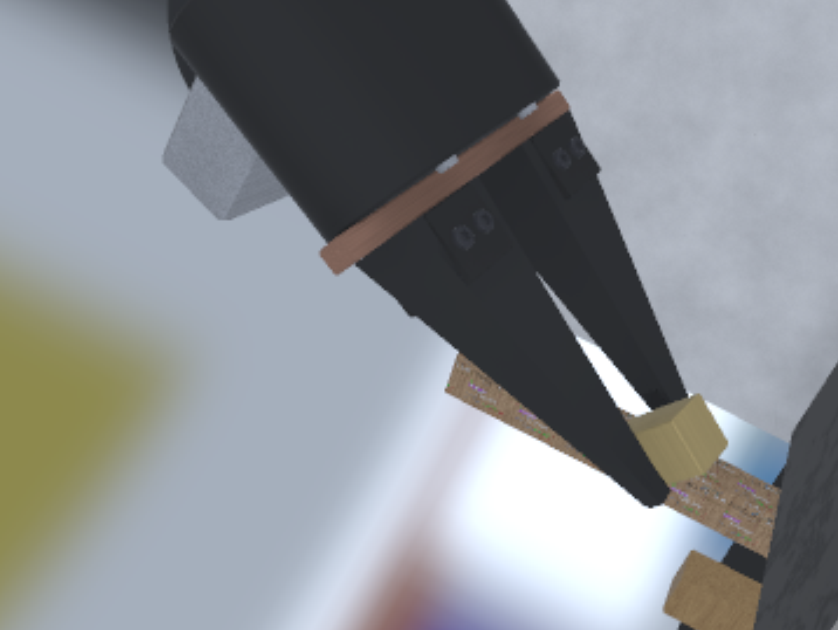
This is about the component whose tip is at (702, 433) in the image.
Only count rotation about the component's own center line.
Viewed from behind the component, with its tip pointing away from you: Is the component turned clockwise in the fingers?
No

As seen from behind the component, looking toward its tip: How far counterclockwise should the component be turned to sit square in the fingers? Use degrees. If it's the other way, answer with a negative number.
-8
